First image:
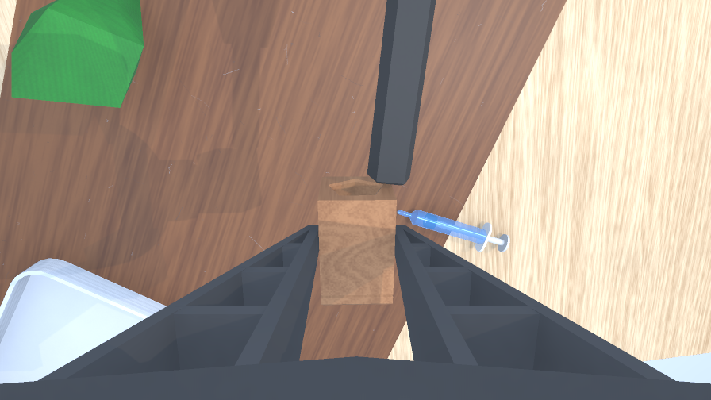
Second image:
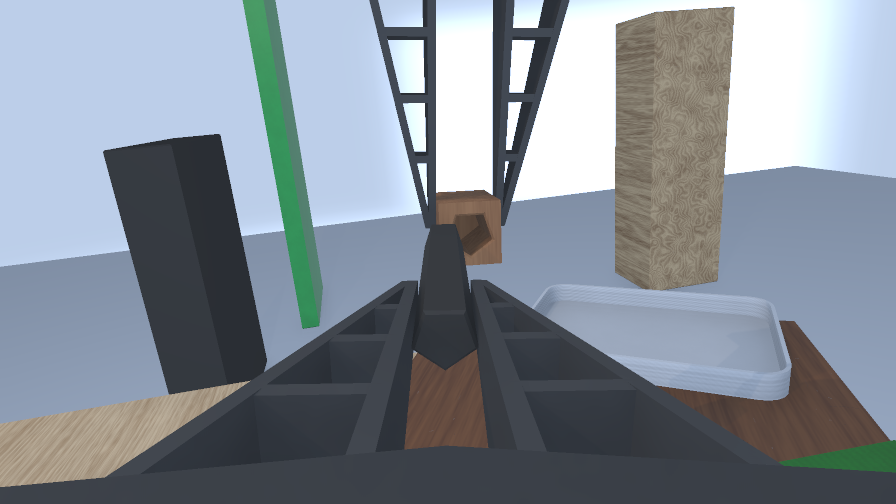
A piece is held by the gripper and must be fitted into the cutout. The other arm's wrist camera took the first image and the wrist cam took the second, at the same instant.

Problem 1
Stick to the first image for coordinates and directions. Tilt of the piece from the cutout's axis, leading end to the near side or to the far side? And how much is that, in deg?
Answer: Near side, 2°

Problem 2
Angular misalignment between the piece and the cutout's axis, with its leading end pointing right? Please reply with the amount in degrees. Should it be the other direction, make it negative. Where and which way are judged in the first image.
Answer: -6

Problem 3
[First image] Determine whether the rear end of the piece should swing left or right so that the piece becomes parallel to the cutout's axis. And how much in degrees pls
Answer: Left, 6°

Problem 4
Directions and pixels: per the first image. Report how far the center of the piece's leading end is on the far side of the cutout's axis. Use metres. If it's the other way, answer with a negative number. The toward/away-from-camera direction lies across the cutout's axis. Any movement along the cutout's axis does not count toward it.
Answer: 0.0015

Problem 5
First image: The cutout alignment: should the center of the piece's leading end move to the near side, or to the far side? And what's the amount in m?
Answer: Near side, 0.0015 m

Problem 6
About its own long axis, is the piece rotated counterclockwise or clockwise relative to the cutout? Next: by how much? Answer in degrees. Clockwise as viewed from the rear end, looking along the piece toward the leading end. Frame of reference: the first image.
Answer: Clockwise, 2°
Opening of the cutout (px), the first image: (356, 187)
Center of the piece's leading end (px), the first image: (388, 179)
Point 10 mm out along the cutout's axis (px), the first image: (356, 153)
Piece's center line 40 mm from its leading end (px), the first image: (408, 28)
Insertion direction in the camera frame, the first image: [0.00, 0.94, 0.35]
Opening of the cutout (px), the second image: (470, 234)
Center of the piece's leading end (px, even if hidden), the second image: (443, 239)
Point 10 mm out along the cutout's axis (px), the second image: (475, 240)
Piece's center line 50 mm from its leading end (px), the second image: (444, 287)
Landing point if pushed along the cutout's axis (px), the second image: (443, 238)
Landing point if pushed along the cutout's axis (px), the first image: (388, 186)

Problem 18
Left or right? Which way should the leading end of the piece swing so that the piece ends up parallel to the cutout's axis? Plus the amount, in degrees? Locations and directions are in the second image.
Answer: Left, 6°

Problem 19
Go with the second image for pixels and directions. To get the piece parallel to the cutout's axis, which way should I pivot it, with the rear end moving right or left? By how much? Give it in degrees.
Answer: Right, 6°
